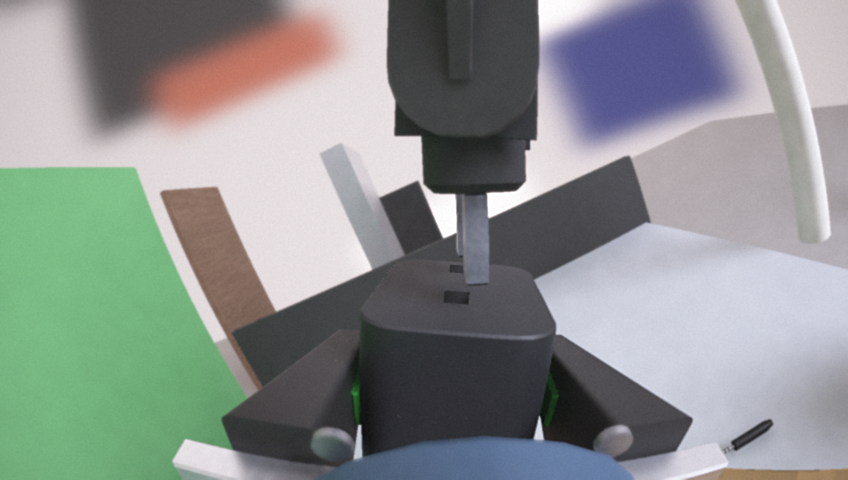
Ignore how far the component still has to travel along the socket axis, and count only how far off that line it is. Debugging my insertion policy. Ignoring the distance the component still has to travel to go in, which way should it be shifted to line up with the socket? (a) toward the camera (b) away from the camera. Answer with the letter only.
b
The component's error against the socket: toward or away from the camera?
Toward
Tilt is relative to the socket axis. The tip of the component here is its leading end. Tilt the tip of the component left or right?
Left
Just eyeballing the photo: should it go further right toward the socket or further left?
It should go further left.
